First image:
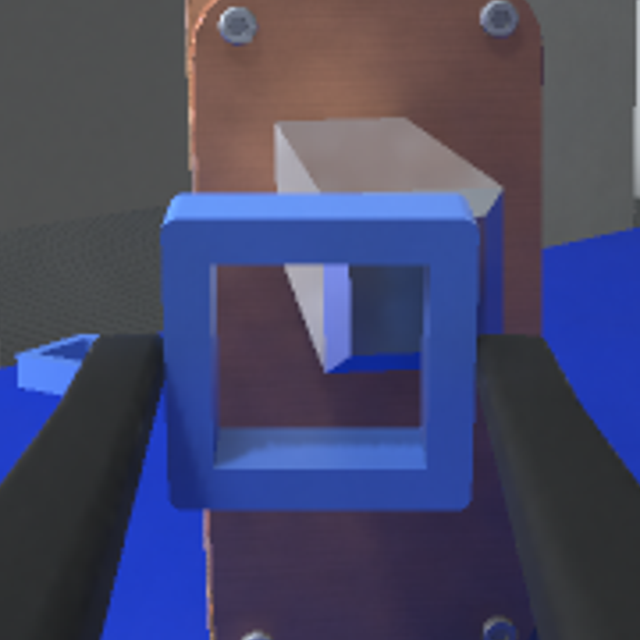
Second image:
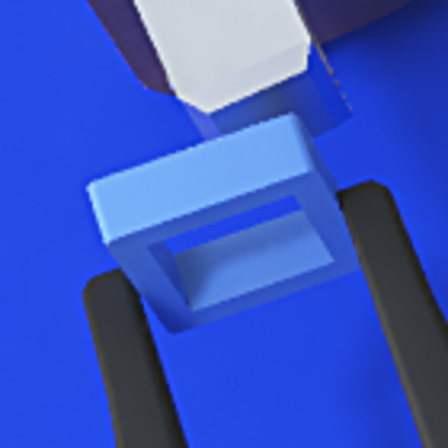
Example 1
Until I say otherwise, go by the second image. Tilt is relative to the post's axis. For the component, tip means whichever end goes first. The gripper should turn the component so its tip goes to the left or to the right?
So the tip goes to the left.

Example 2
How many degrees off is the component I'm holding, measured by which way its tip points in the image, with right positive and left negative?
5°

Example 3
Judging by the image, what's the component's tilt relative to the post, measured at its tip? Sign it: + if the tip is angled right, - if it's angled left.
5°

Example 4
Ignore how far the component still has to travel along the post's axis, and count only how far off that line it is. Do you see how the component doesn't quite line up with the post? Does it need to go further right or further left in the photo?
It needs to go further right.

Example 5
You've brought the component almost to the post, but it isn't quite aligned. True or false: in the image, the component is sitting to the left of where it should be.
True

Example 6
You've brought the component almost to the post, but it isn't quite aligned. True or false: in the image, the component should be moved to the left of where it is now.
False

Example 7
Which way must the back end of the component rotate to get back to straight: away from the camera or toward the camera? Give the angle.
Toward the camera, 6°

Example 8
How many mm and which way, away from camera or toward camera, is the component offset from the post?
3.3 mm away from the camera.

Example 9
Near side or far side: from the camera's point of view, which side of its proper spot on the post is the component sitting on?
Far side

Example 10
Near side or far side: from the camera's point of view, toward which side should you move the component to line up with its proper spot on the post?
Near side
